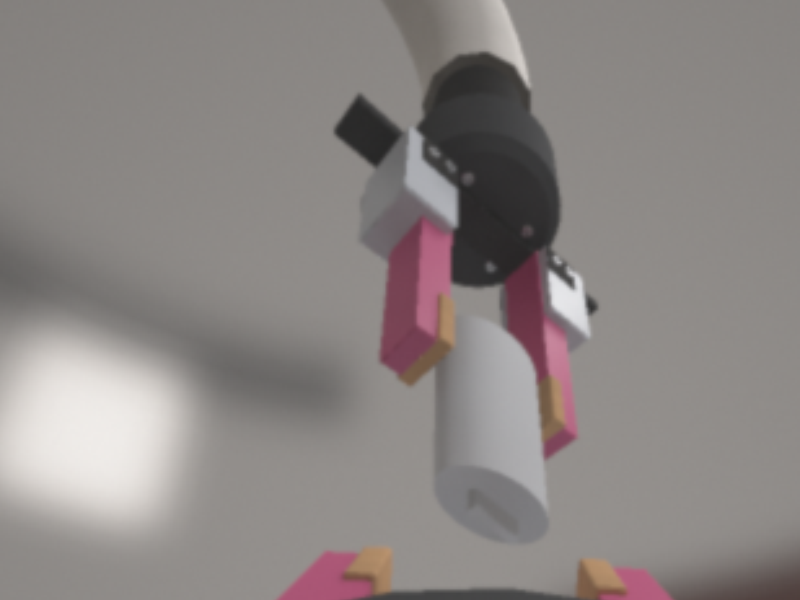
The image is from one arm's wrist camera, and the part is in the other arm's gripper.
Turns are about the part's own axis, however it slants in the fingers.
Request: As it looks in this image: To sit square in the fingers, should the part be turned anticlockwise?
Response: Yes
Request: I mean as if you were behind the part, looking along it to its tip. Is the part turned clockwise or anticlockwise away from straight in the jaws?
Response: Anticlockwise
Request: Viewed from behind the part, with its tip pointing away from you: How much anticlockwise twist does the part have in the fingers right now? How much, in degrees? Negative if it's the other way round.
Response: 10
